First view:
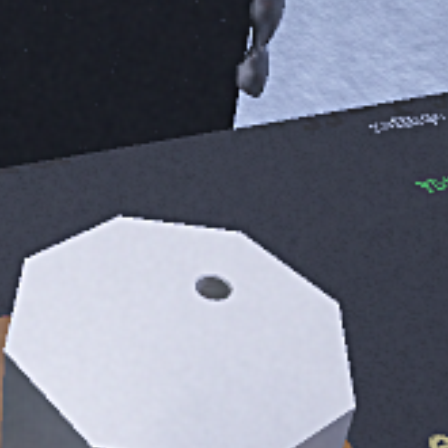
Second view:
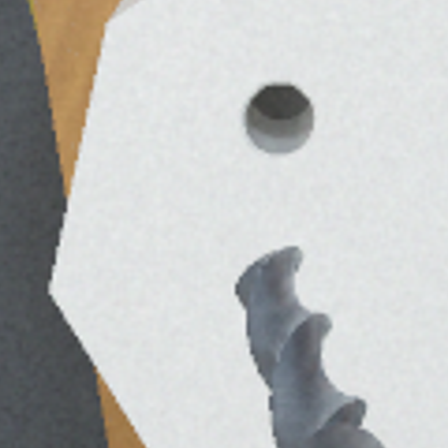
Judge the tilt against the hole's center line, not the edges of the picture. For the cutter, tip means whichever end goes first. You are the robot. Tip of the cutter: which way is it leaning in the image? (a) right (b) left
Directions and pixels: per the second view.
b

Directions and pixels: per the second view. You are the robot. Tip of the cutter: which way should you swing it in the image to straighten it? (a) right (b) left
a
